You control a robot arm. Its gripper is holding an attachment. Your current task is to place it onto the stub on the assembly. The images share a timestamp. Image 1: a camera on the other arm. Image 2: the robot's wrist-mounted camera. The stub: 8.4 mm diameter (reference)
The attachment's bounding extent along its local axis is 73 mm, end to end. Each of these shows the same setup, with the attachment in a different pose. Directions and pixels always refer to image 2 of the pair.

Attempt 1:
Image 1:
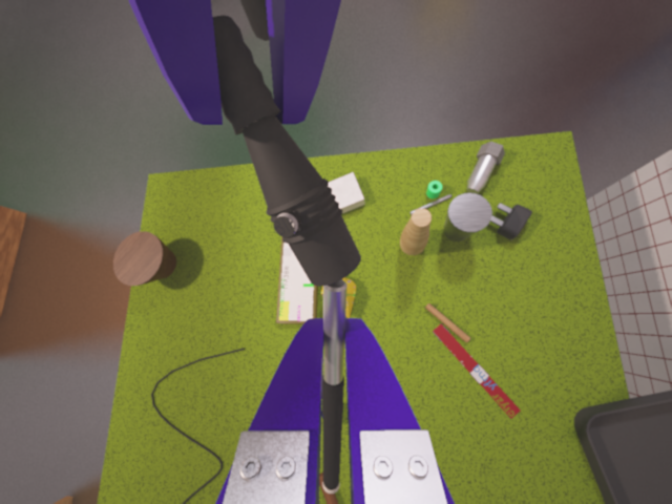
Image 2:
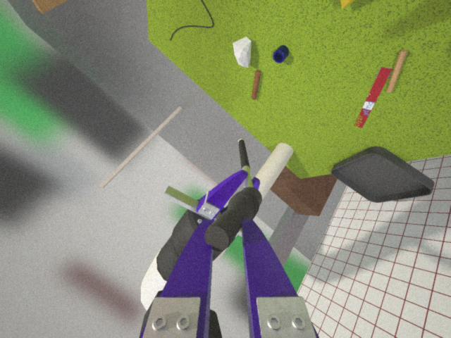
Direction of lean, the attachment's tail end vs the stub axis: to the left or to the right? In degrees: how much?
16° left
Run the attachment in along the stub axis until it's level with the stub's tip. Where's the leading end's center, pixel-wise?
x=250, y=194
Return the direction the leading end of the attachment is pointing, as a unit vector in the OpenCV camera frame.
[0.35, -0.14, 0.92]

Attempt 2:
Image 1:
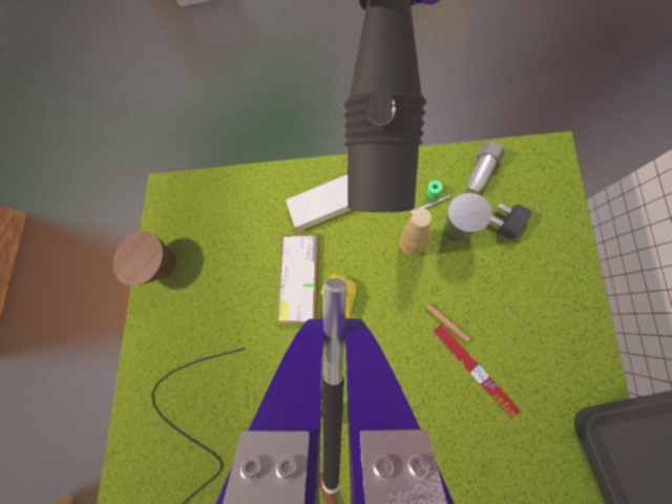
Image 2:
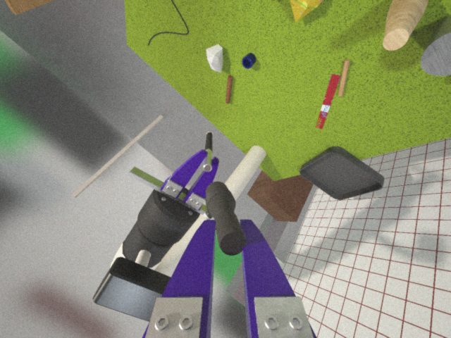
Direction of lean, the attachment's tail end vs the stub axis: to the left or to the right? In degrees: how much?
5° right
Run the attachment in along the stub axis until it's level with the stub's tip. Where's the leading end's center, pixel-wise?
x=216, y=177
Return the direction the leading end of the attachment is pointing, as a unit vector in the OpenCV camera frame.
[-0.15, -0.23, 0.96]

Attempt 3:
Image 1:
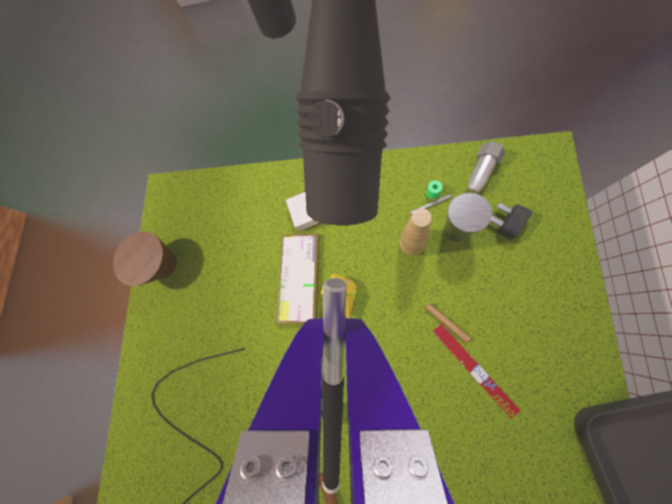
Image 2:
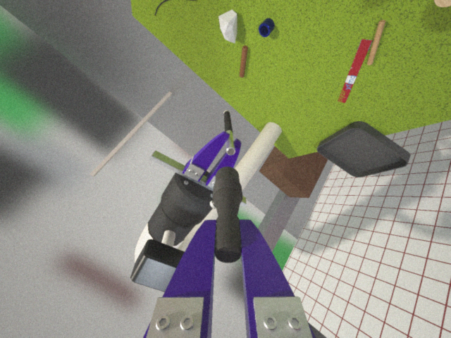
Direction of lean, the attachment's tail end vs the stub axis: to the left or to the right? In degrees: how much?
1° left
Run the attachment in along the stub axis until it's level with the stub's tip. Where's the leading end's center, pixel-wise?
x=226, y=159
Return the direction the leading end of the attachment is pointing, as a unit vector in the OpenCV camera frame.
[0.00, -0.51, 0.86]

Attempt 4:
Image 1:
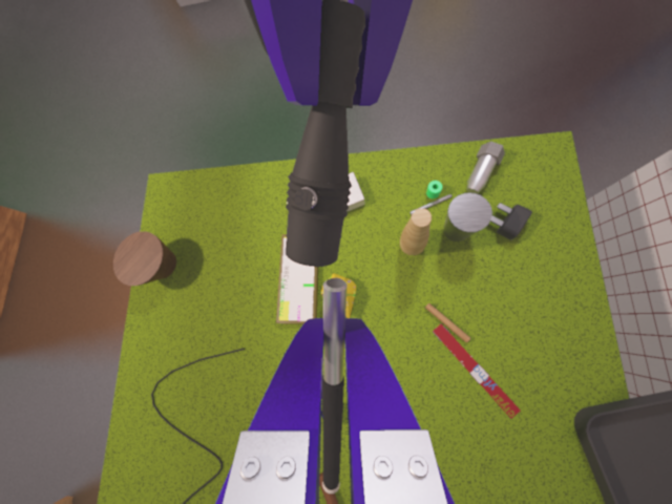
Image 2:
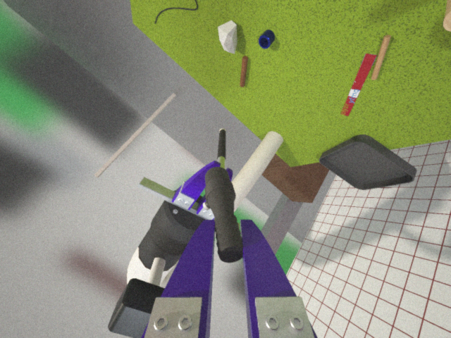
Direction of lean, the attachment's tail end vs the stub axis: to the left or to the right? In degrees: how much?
8° right
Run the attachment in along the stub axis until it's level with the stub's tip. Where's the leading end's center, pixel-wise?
x=217, y=173
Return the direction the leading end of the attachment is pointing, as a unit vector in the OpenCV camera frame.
[-0.14, -0.50, 0.85]

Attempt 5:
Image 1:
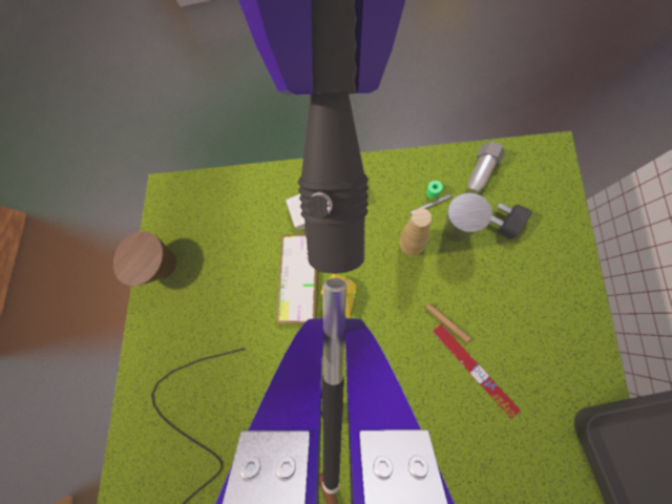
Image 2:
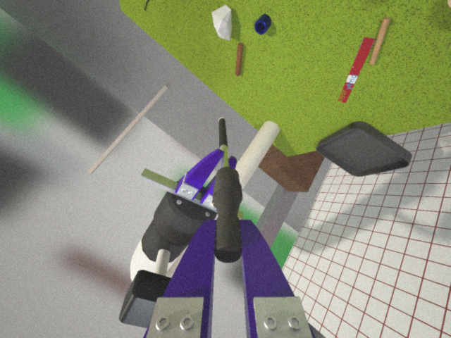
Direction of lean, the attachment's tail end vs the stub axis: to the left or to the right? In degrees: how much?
2° left
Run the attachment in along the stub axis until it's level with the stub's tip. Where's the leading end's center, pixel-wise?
x=226, y=171
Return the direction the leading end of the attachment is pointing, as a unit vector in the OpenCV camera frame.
[0.00, -0.51, 0.86]
